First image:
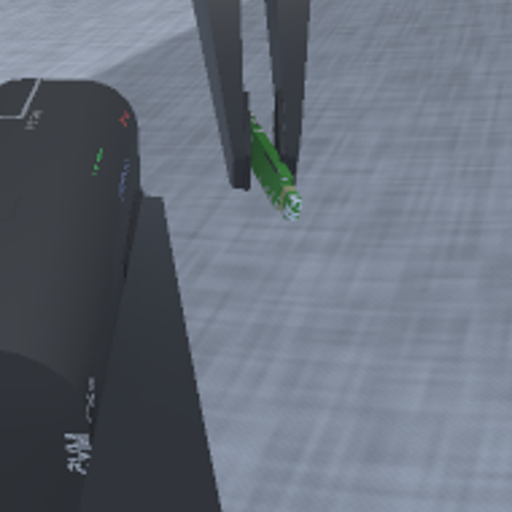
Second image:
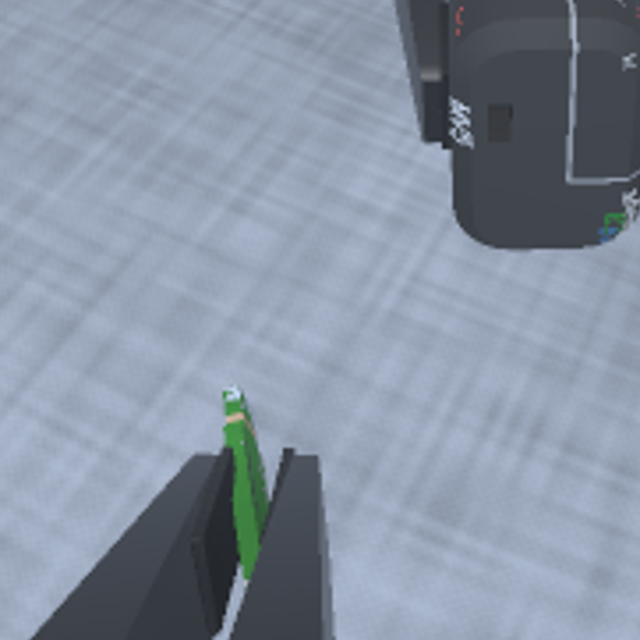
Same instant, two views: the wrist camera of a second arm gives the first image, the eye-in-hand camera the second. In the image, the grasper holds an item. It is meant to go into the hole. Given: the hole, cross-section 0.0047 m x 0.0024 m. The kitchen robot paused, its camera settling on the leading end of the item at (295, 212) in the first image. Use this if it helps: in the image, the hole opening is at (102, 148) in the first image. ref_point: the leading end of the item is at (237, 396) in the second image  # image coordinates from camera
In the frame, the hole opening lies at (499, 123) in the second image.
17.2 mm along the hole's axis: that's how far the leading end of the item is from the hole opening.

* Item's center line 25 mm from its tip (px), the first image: (253, 143)
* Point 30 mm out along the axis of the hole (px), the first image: (125, 60)
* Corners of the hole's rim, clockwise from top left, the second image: (487, 104), (511, 104), (511, 142), (488, 142)
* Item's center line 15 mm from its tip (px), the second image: (253, 517)
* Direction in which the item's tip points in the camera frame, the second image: [-0.26, -0.60, 0.76]
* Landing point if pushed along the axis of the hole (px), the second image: (257, 279)
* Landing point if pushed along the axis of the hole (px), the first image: (305, 276)
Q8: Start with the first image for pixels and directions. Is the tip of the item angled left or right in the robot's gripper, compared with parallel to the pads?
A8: Right
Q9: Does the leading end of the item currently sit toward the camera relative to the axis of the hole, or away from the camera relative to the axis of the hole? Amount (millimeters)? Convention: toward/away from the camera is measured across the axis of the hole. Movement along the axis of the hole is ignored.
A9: Away, 21 mm
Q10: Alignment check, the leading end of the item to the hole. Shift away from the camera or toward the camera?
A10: Toward
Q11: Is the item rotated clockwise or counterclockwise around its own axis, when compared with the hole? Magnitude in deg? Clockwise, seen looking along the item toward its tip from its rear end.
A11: Counterclockwise, 10 degrees
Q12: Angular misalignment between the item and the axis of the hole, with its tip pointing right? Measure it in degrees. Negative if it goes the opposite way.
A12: +13
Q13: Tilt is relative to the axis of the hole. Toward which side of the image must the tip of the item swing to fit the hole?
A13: Left
